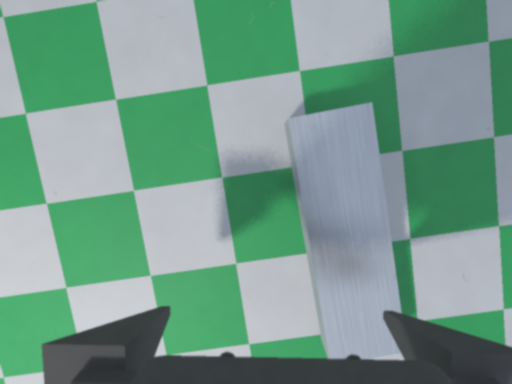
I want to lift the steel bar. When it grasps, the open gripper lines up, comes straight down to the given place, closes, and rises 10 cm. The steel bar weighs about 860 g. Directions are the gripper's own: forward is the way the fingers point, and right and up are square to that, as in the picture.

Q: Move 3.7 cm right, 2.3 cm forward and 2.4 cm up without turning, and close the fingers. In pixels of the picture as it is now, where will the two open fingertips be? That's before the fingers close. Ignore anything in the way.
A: [256, 243] and [440, 246]

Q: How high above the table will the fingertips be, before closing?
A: 1.7 cm

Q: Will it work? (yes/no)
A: yes
